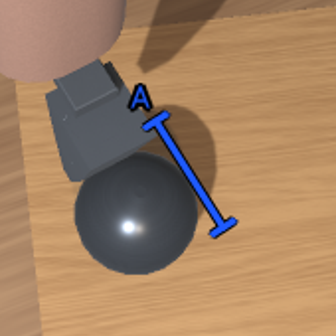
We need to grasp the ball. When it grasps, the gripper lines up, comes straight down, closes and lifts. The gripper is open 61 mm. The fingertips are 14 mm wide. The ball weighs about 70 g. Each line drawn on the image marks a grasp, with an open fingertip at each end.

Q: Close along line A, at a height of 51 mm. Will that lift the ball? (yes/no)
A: no
